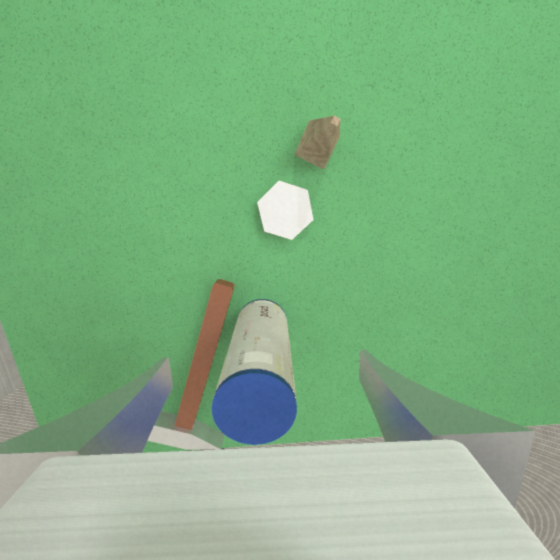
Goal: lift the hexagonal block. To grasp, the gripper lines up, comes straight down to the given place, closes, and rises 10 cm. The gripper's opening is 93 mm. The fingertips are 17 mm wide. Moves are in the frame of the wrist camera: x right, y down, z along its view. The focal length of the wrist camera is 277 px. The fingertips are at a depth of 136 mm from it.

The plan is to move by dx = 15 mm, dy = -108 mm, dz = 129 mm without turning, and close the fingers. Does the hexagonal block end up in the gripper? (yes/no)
yes

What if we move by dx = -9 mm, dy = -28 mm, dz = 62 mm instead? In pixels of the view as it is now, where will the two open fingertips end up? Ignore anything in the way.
(192, 303) and (322, 298)

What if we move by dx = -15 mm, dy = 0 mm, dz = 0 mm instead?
(140, 371) and (329, 364)

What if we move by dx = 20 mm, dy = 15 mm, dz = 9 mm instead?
(216, 394) and (392, 387)

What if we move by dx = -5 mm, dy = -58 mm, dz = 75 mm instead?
(203, 262) and (325, 258)

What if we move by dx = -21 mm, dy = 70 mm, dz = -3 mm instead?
(125, 518) and (318, 508)

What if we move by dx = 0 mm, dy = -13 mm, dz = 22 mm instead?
(185, 336) and (348, 330)

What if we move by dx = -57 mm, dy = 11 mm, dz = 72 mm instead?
(132, 355) and (256, 350)
